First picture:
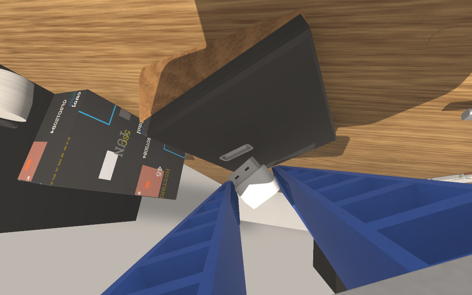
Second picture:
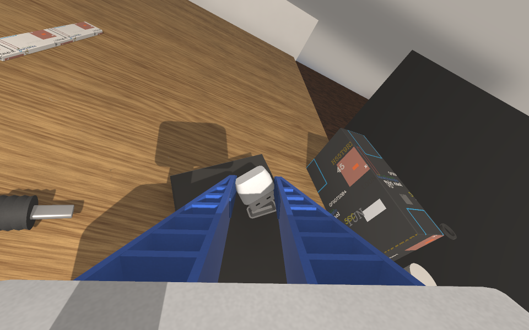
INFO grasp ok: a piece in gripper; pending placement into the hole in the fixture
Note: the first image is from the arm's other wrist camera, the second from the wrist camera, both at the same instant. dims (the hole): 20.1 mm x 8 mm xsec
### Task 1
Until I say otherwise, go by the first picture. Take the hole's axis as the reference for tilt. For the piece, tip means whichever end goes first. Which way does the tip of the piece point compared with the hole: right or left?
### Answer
Left

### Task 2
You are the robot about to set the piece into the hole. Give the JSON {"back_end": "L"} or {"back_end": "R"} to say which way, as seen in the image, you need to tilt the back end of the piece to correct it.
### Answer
{"back_end": "L"}

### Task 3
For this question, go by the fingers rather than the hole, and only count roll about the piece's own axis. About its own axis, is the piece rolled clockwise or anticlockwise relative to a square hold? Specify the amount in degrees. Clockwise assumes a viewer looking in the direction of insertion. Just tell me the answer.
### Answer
anticlockwise, 24°

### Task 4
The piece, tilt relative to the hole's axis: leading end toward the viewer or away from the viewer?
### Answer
toward

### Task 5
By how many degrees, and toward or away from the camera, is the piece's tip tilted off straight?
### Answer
20 degrees, toward the camera.

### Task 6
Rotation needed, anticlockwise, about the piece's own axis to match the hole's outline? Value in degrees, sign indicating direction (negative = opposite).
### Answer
-7

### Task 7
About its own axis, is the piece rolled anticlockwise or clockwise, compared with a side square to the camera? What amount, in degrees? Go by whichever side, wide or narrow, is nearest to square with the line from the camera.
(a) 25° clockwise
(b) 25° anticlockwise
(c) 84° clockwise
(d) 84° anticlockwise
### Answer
b

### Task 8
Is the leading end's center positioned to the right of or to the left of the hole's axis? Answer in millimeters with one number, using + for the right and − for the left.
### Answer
0.0
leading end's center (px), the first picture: [239, 166]
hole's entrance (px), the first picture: [236, 153]
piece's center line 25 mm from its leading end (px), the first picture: [266, 197]
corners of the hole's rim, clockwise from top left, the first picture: [220, 157], [246, 144], [252, 148], [226, 160]
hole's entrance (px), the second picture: [262, 208]
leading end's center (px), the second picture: [263, 202]
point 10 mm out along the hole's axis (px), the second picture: [263, 202]
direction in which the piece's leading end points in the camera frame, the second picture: [0.36, 0.81, 0.46]
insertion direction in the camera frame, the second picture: [-0.06, 0.63, 0.77]
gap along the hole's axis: 9.8 mm
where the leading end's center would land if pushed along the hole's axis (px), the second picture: [262, 208]
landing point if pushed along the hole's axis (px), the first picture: [236, 153]
